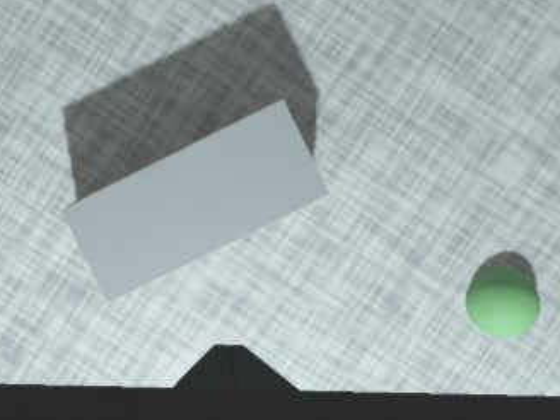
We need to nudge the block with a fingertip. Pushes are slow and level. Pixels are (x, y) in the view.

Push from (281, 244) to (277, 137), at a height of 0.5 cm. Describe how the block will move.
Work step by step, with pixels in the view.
In the view, it goes mostly up.
The center of mass is at (194, 197). Projected to the push's height, it's at (193, 193).
The push's line passes right of the center of mass.
Pushing up, right of the center of mass, turns it counterclockwise.
Answer: It slides, and turns counterclockwise by about 35° (seen from above).
